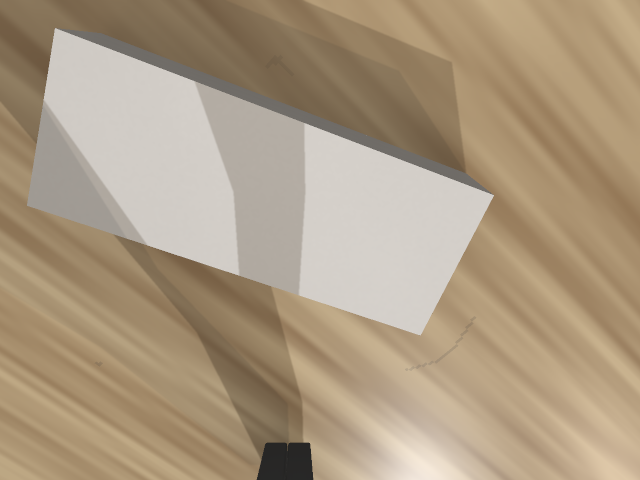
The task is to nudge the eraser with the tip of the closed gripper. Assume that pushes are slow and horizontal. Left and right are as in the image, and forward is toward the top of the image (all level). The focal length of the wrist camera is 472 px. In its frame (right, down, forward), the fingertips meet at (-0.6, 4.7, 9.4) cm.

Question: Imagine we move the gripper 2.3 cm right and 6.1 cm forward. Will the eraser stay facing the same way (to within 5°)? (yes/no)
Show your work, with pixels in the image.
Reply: The push goes from (288, 474) to (430, 175).
In the image, it goes mostly up.
The center of mass is at (264, 188).
The push's line passes right of the center of mass.
Pushing up, right of the center of mass, turns it counterclockwise.
Answer: no

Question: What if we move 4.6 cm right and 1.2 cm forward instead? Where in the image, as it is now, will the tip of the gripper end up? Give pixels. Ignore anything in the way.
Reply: (530, 424)
